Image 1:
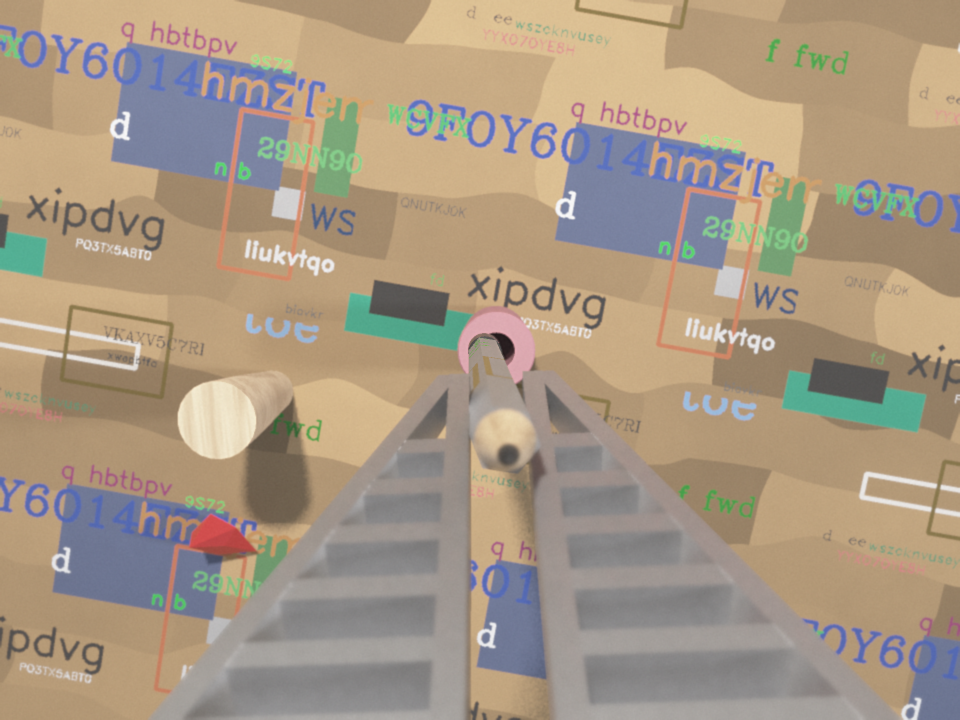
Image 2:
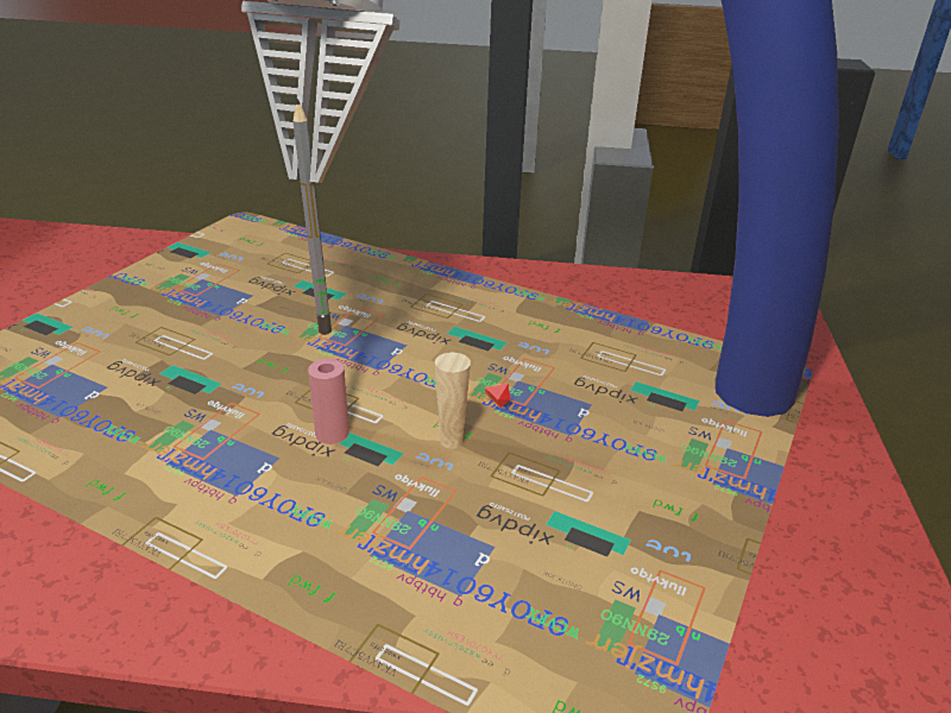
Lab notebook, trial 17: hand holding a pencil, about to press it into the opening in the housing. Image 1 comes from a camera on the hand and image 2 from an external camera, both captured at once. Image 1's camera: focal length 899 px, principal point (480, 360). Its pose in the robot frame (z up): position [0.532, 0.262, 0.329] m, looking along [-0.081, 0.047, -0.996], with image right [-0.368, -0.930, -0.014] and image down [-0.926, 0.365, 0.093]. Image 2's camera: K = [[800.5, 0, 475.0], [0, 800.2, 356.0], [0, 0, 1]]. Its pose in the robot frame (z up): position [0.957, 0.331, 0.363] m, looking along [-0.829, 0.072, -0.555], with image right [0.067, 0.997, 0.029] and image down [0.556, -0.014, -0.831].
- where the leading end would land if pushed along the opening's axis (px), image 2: (328, 371)
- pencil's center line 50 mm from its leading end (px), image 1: (488, 367)
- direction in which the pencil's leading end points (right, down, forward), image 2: [0.00, 0.84, 0.55]
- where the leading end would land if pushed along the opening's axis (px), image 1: (484, 340)
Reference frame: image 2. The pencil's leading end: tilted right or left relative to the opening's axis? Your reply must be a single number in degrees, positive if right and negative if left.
1
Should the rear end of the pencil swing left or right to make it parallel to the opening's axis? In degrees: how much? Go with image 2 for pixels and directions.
right, 1°
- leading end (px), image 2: (325, 332)
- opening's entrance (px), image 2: (326, 368)
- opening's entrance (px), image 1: (496, 350)
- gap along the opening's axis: 31 mm
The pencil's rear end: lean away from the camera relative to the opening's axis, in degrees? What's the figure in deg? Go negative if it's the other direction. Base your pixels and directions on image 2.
1
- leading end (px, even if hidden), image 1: (483, 348)
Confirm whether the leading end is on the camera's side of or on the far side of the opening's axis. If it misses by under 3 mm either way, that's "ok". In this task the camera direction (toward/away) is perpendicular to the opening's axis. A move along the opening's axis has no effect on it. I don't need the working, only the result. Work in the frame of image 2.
camera's side
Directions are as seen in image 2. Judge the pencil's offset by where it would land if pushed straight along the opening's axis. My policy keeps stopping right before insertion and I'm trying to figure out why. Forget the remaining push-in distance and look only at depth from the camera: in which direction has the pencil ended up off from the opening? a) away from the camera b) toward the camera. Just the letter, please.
b
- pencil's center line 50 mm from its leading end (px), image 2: (317, 262)
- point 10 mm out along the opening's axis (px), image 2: (325, 355)
